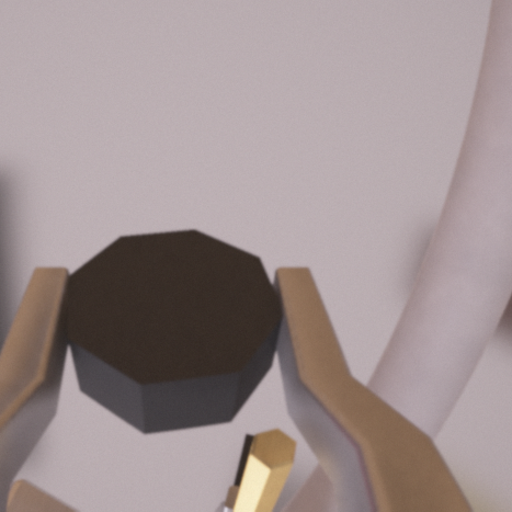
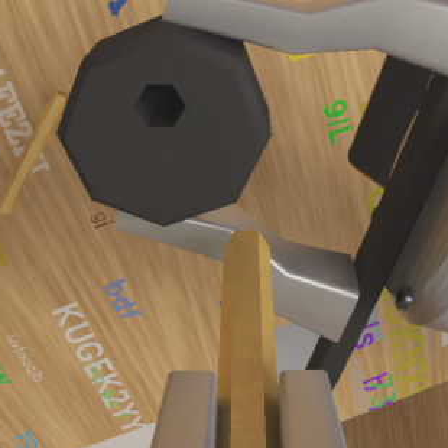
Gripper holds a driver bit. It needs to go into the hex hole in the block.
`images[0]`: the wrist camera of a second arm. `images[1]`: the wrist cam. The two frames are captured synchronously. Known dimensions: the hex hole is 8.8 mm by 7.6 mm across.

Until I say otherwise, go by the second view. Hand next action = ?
Turn the driver bit 3 degrees clockwise, as seen from its back end. Move the driver bit 18 mm left and 25 mm to the near side. Then push it straight in.
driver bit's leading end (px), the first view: [274, 447]
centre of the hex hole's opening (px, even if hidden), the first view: [143, 349]
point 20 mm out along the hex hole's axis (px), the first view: [147, 407]
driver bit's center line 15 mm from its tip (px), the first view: [261, 483]
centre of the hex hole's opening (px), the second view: [159, 106]
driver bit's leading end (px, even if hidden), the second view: [246, 246]
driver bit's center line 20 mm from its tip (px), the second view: [247, 310]
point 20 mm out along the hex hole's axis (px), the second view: [143, 152]
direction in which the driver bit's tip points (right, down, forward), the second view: [-0.03, -0.64, 0.77]
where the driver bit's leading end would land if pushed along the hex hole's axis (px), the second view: [246, 245]
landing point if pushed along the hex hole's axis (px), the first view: [274, 446]
